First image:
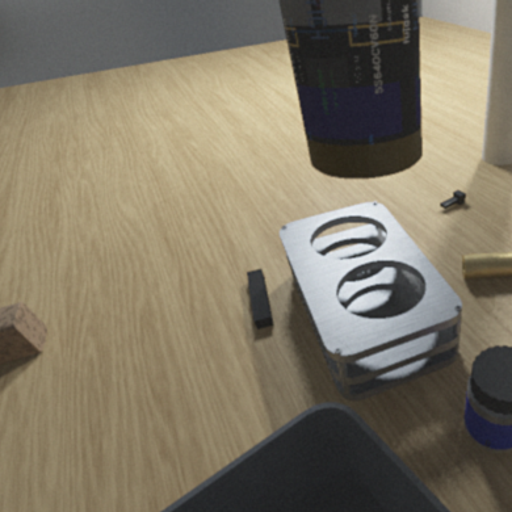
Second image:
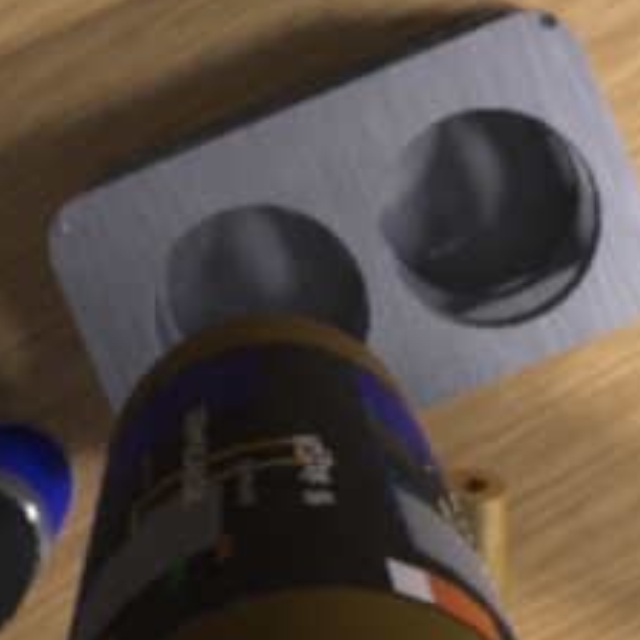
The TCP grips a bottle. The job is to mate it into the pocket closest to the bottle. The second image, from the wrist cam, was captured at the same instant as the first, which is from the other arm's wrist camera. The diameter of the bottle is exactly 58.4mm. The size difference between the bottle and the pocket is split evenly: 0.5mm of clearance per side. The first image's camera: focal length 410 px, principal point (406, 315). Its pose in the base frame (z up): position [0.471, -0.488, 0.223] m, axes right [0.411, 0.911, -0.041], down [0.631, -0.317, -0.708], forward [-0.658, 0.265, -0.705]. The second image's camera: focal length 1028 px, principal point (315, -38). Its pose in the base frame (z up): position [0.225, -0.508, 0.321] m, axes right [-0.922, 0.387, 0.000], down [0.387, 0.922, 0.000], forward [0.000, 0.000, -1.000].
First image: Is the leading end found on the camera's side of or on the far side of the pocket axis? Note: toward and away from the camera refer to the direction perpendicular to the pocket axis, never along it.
far side
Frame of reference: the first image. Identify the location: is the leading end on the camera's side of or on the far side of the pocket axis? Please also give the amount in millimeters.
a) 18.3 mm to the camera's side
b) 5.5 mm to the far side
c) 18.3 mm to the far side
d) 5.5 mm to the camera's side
b
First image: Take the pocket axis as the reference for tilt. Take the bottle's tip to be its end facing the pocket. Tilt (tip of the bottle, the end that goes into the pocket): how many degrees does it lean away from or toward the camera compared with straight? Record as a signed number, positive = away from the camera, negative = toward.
-6°
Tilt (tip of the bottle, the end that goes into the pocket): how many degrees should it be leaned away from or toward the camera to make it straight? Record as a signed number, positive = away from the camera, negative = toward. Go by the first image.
6°
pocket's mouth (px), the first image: (381, 287)
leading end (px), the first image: (367, 160)
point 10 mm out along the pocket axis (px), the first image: (379, 275)
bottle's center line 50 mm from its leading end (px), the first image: (355, 46)
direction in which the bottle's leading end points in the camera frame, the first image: [0.05, 0.78, 0.63]
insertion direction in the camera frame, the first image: [0.04, 0.71, 0.71]
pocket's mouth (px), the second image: (259, 314)
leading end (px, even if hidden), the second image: (265, 466)
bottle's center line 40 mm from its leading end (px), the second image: (279, 597)
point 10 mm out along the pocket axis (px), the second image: (257, 328)
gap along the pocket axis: 83.5 mm
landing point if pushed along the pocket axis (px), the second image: (280, 313)
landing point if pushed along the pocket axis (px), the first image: (380, 281)
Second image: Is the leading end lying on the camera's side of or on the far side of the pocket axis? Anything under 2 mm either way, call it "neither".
neither
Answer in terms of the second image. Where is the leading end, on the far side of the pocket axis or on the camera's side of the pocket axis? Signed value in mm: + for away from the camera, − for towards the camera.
-1.0
